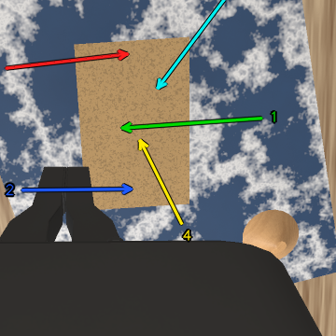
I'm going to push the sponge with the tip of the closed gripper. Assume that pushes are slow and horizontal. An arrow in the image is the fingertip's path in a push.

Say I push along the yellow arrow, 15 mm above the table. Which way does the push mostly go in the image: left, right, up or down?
up

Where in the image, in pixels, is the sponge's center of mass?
(132, 125)

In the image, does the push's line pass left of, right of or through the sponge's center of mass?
Through it

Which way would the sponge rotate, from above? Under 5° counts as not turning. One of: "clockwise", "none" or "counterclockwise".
none
